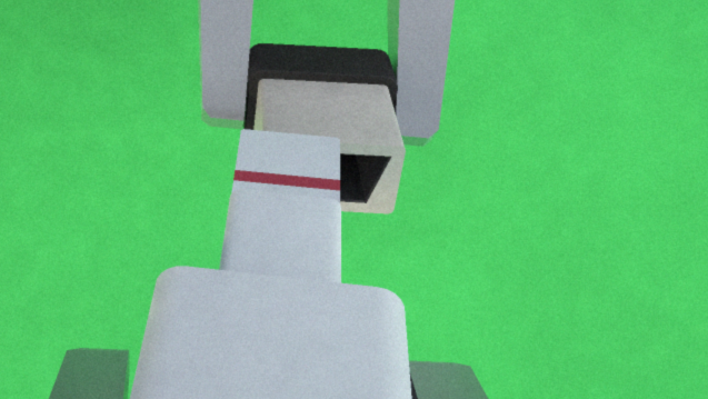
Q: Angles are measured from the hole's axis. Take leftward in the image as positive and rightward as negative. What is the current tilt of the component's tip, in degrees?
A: -6°

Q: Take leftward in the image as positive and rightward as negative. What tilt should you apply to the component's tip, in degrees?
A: 6°

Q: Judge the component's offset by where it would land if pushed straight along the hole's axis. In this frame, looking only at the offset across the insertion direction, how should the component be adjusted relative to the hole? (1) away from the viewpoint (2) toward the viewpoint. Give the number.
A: 1

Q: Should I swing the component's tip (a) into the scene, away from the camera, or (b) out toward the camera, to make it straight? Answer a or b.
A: b

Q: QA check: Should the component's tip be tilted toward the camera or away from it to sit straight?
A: The tip should be tilted 2° toward the camera.

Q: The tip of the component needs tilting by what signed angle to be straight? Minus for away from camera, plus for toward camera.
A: +2°

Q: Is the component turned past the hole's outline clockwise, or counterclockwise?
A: counterclockwise

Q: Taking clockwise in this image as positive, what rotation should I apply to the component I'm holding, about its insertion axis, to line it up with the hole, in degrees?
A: +2°

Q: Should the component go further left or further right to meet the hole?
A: right

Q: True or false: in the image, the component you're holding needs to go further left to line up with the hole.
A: False

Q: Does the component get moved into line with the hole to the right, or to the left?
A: right
